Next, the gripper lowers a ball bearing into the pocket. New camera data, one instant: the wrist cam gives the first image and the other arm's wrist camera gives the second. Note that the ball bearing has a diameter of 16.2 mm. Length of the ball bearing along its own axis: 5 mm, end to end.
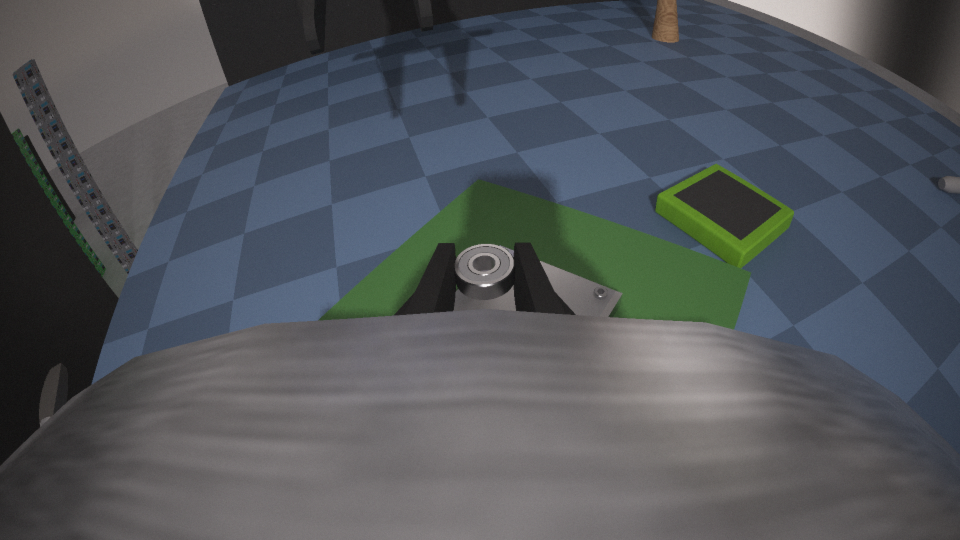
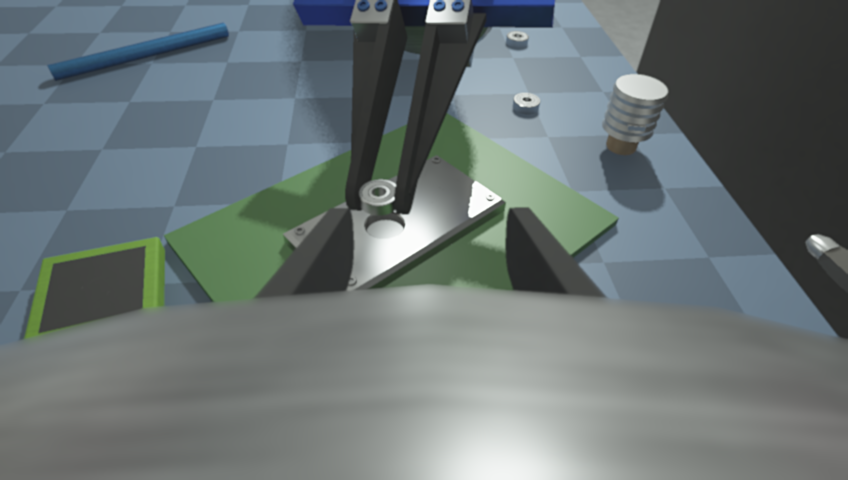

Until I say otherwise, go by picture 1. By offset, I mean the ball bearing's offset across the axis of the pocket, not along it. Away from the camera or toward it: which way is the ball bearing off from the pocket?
away
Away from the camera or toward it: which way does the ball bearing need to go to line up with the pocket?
toward
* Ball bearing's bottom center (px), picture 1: (485, 277)
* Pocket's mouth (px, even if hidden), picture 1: (492, 337)
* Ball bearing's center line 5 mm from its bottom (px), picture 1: (484, 264)
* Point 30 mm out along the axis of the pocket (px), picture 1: (481, 262)
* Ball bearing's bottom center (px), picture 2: (380, 202)
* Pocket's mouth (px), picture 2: (385, 224)
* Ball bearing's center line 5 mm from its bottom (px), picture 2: (379, 192)
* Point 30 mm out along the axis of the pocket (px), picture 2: (383, 169)
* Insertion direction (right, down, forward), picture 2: [-0.03, 0.71, 0.71]
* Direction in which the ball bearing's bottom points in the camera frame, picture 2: [0.02, 0.71, 0.70]
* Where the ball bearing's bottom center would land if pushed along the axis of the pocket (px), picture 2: (381, 234)
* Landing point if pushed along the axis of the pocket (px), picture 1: (491, 320)
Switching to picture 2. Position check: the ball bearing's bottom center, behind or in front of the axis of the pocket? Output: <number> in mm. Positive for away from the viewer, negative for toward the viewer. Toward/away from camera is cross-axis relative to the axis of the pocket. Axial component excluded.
-6.2
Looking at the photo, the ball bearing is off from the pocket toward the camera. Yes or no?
Yes
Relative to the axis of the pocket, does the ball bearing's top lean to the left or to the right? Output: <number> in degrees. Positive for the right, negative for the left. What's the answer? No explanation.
-2
